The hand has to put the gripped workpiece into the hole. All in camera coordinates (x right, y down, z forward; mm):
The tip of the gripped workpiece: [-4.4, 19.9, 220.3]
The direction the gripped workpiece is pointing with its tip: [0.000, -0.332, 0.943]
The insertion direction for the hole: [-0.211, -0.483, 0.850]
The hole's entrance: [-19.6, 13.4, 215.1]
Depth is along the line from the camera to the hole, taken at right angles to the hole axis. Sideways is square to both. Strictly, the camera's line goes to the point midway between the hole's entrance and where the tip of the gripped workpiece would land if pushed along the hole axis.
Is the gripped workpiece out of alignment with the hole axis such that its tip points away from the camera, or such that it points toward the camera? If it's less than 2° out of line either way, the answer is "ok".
Away
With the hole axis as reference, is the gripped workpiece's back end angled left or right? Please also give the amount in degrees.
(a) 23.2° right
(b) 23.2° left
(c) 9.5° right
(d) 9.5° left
d
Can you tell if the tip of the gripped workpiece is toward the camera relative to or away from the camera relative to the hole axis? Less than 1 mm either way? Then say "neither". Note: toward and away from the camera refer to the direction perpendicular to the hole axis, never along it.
Away
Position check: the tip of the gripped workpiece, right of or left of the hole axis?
Right
